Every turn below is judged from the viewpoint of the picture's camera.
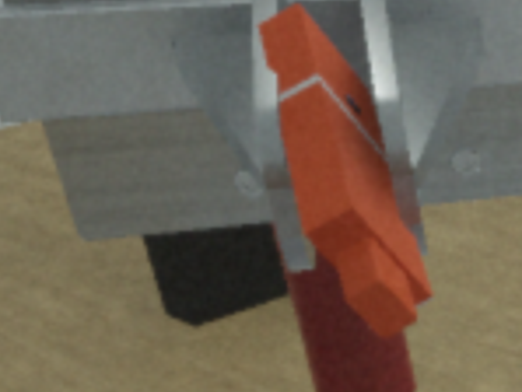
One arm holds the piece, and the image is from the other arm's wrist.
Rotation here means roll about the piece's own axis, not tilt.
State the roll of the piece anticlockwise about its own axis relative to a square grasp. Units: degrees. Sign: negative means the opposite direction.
25

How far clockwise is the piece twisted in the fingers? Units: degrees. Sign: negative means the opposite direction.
-25
